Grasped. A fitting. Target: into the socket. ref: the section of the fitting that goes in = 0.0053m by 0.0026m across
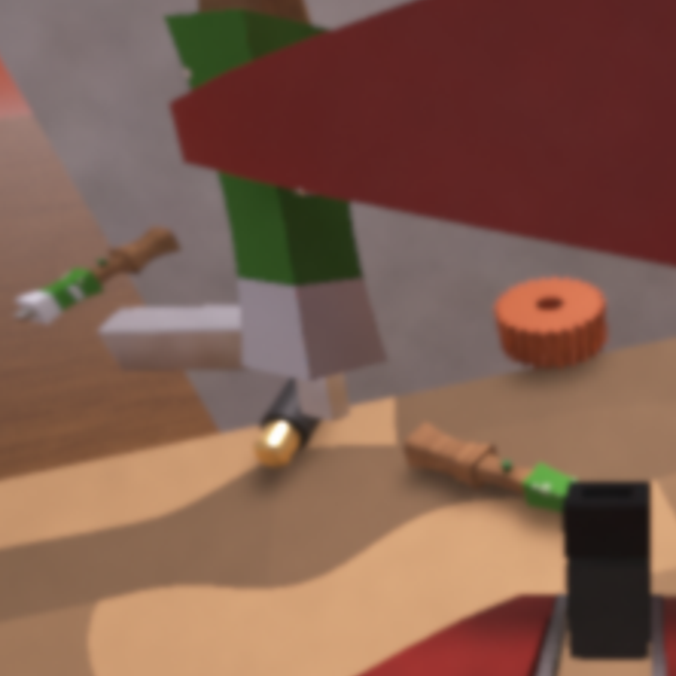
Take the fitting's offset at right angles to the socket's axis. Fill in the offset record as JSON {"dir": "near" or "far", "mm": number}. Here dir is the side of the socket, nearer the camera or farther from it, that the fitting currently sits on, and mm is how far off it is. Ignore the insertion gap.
{"dir": "far", "mm": 9}
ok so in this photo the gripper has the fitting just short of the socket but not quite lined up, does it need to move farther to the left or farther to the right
farther to the right
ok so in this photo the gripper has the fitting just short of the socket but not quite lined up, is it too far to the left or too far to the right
too far to the left
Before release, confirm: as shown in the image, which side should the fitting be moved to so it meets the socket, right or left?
Right
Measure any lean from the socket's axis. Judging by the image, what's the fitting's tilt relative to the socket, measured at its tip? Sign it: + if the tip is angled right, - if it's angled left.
-2°
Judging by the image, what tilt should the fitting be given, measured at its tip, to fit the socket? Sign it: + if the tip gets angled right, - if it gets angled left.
2°
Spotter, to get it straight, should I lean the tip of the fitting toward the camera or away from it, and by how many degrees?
Toward the camera, 2°
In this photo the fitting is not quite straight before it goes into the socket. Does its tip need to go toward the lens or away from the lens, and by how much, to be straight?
Toward the lens, 2°
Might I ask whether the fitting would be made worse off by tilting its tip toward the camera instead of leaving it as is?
No
